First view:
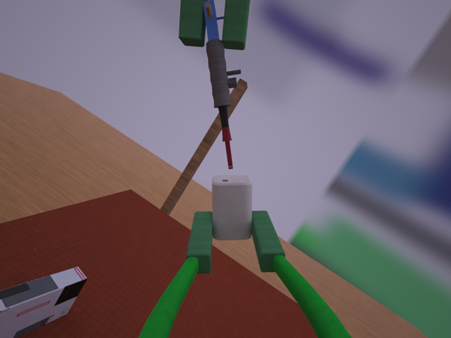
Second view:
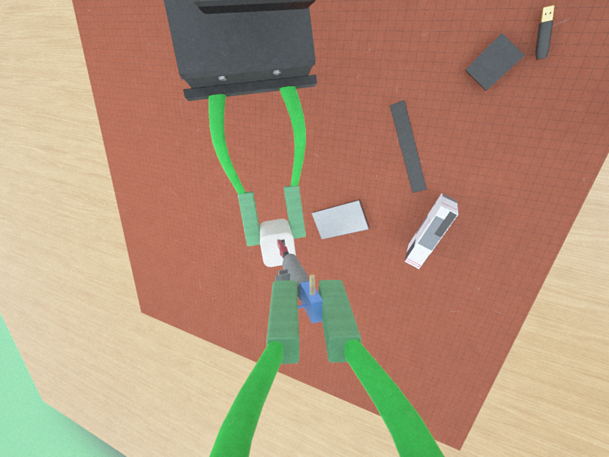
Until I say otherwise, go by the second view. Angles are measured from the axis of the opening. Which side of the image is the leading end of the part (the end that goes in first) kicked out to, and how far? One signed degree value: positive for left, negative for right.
7°

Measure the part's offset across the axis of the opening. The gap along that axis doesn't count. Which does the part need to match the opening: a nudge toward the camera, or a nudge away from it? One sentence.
It needs a nudge away from the camera.

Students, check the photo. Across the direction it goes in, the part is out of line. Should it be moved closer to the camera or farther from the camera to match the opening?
Farther

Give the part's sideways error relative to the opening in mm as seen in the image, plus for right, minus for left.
-2.8 mm

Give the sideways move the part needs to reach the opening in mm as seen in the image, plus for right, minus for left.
+2.8 mm
